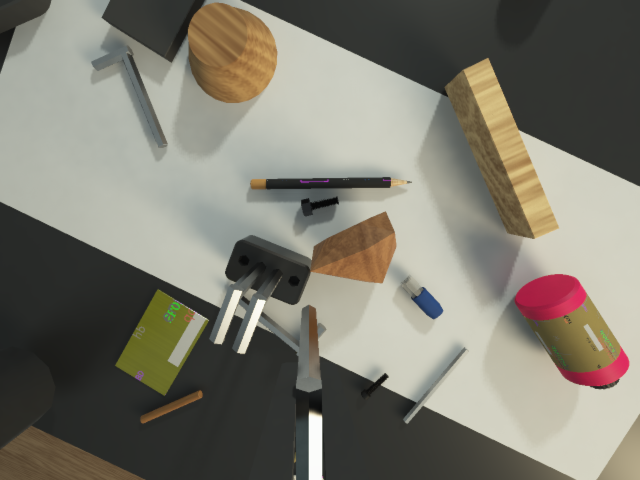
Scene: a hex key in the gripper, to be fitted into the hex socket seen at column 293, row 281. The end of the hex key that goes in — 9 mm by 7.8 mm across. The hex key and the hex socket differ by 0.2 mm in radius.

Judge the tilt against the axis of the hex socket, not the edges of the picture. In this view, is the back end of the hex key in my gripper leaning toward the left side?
No
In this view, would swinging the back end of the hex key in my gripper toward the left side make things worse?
No
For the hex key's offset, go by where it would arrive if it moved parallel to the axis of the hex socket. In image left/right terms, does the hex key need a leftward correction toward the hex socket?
Yes
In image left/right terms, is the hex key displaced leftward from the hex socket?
No
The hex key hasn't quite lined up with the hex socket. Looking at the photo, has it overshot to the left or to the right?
It has overshot to the right.
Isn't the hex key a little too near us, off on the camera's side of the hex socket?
Yes
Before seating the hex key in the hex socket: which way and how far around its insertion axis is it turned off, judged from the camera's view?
counterclockwise 22°
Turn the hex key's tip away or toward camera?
toward
